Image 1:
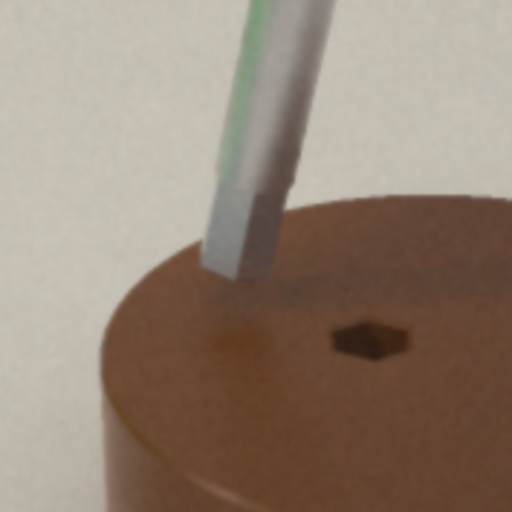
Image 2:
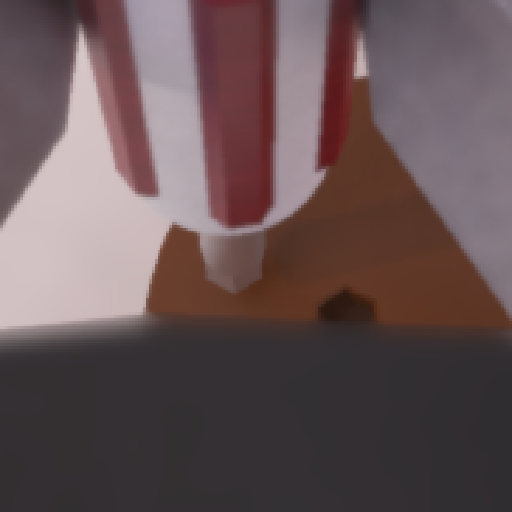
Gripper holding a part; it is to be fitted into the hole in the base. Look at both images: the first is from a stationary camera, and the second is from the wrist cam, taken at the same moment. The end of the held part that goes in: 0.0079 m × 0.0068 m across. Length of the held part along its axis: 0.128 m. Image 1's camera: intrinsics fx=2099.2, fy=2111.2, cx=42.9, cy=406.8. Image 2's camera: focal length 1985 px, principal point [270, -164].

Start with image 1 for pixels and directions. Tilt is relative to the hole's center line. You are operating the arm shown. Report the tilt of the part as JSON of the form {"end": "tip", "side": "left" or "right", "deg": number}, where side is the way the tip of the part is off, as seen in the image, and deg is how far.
{"end": "tip", "side": "left", "deg": 11.6}
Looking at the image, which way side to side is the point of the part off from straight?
Left
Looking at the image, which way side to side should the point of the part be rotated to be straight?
Right
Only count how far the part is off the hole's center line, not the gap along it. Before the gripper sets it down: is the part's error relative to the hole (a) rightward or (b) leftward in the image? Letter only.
b
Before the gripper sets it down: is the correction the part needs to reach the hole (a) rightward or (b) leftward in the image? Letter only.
a
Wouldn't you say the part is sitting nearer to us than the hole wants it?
No
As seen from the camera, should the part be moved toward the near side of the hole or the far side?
near
